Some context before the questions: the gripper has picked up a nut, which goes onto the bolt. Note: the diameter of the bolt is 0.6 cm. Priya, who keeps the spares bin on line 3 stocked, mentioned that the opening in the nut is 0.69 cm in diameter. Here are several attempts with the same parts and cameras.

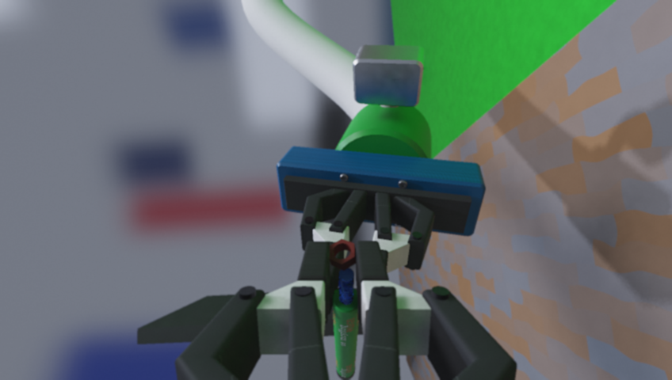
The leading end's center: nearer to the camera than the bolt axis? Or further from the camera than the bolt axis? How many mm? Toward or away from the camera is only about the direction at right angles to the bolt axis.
further, 6.2 mm
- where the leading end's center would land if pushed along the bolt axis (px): (343, 259)
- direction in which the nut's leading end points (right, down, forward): [0.18, 0.68, 0.71]

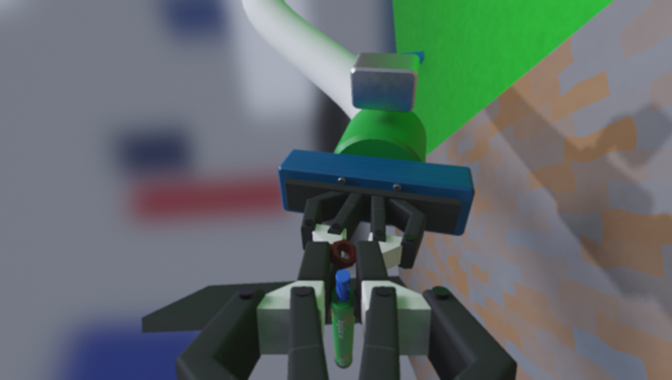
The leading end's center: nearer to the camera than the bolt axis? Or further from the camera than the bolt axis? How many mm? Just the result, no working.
further, 1.1 mm
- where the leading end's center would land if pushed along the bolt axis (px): (340, 273)
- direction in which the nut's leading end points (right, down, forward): [-0.36, 0.68, 0.64]

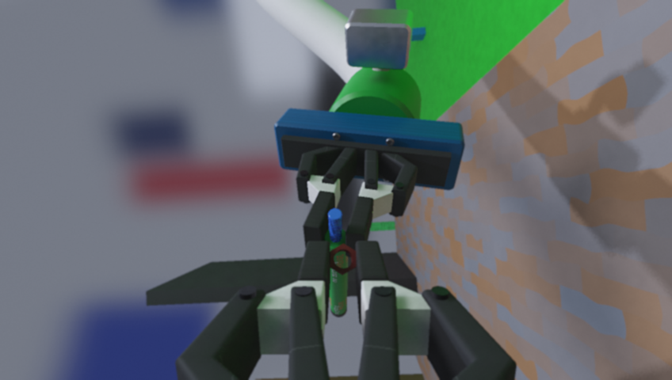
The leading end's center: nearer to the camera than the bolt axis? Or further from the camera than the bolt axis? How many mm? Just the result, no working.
nearer, 23.4 mm
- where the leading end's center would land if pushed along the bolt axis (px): (342, 263)
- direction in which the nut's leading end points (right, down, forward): [-0.05, 0.35, 0.94]

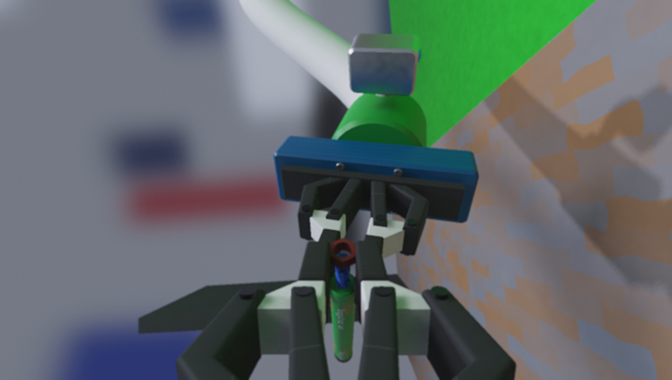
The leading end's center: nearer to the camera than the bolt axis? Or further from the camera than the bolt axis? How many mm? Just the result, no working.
further, 0.3 mm
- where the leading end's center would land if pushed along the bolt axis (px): (342, 258)
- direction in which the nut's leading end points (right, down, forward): [0.01, 0.74, 0.67]

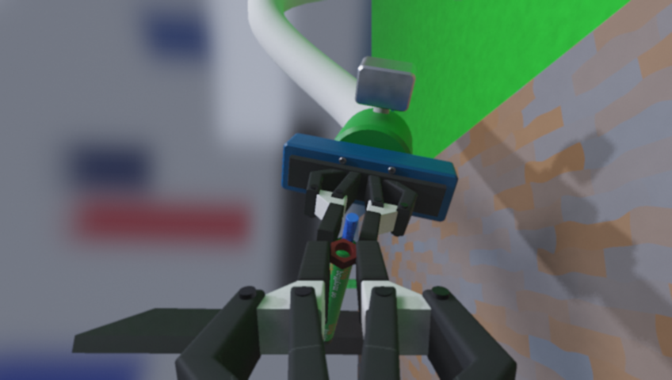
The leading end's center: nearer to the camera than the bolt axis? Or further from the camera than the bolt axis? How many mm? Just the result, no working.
nearer, 28.3 mm
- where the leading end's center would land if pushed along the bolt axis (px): (339, 266)
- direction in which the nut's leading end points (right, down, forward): [-0.13, 0.73, 0.67]

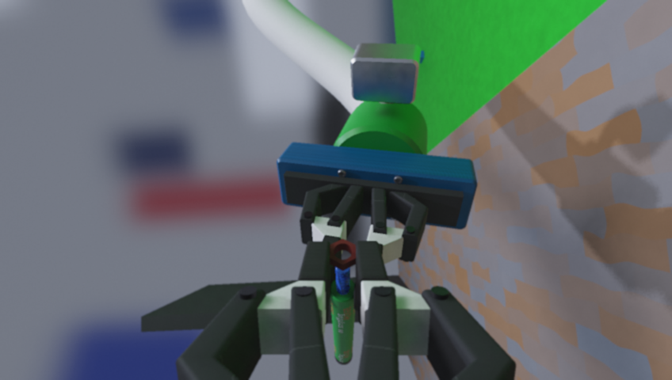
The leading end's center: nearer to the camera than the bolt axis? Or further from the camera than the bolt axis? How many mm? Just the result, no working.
0.0 mm
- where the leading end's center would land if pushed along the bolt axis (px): (342, 266)
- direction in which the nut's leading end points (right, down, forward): [0.02, 0.67, 0.74]

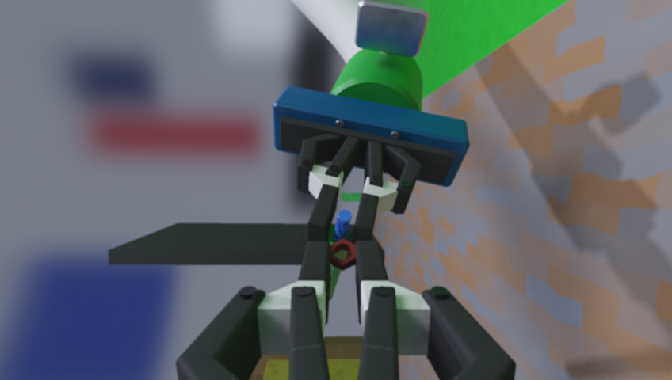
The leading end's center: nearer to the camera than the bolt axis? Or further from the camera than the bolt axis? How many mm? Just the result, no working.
nearer, 18.9 mm
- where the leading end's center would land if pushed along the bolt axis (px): (342, 259)
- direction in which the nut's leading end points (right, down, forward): [0.02, 0.67, 0.74]

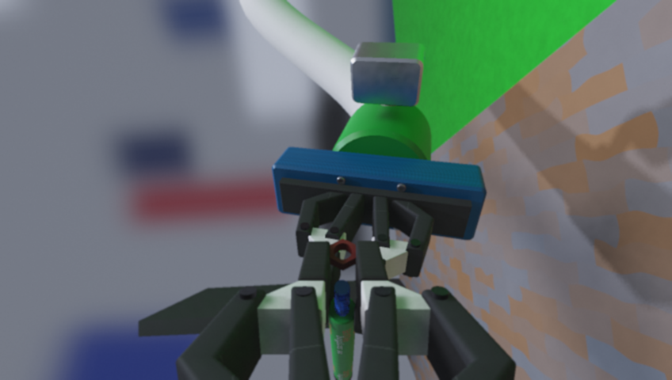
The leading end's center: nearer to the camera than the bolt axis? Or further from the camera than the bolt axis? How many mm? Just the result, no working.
further, 11.6 mm
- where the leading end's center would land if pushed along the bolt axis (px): (342, 258)
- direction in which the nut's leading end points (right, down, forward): [0.02, 0.68, 0.73]
